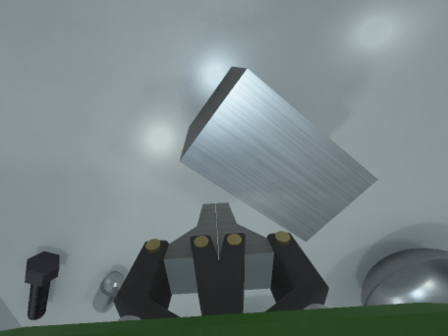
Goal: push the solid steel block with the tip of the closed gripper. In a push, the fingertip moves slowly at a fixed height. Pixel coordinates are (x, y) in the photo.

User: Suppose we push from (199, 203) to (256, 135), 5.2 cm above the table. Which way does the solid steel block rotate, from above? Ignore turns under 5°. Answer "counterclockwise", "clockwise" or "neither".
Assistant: clockwise
